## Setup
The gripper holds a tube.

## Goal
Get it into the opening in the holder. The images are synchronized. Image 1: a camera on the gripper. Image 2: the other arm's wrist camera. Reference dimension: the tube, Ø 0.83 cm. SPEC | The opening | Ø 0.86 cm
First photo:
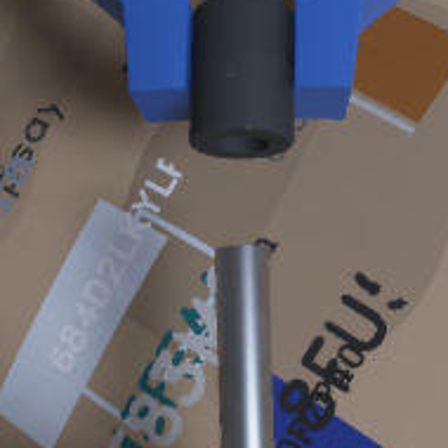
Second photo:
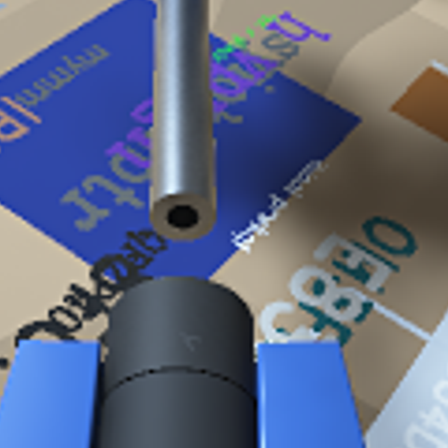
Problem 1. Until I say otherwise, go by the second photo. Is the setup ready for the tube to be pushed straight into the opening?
Yes. It's lined up and straight, so push it straight in.
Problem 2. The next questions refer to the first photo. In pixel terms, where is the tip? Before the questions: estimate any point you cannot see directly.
[241, 248]
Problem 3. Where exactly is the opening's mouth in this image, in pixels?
[241, 144]
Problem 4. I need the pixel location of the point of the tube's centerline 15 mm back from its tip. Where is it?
[244, 345]
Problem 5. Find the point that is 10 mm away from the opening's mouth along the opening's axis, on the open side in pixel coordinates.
[241, 205]
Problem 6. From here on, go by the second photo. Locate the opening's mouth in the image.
[181, 322]
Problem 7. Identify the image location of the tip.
[183, 217]
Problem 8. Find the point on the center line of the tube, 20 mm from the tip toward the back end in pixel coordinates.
[182, 118]
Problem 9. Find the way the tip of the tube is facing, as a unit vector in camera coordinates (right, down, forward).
[0.03, 0.60, -0.80]
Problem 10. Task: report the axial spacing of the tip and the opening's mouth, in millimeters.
17
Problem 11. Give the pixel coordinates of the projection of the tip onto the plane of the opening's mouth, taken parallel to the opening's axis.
[180, 322]
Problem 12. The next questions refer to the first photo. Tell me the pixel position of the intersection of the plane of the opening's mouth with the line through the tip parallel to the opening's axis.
[242, 144]
